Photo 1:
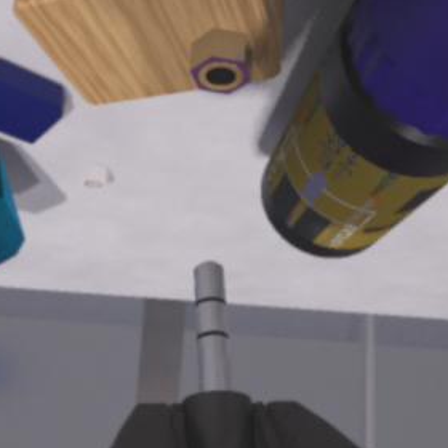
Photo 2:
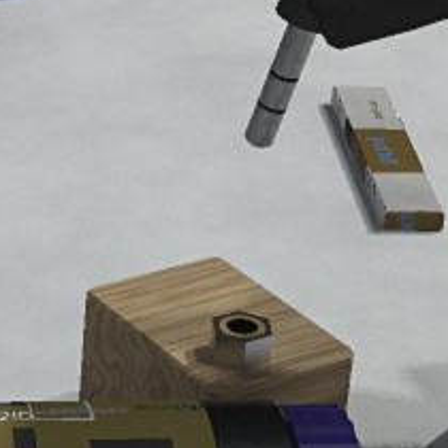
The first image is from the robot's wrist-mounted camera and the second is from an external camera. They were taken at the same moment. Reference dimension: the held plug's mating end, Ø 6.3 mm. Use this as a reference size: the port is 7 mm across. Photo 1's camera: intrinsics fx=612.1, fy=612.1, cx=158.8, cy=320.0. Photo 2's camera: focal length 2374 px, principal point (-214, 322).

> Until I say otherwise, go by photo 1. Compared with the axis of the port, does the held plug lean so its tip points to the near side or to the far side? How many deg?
13° to the far side
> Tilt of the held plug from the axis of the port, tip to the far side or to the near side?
far side
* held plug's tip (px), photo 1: (208, 266)
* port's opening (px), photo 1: (220, 76)
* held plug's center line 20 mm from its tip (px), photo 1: (213, 353)
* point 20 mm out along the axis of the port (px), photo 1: (215, 156)
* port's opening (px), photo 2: (242, 326)
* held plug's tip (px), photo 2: (256, 142)
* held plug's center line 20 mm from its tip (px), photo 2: (289, 60)
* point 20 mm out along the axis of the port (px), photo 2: (250, 246)
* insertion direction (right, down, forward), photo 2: [0.00, 0.87, 0.49]
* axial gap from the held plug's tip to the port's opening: 45 mm
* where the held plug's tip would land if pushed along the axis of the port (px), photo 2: (237, 326)
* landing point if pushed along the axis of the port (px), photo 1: (220, 79)
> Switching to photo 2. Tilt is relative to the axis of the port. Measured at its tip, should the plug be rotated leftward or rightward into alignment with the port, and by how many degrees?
Rightward, 14°
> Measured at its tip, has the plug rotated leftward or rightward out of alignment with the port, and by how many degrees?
Leftward, 14°
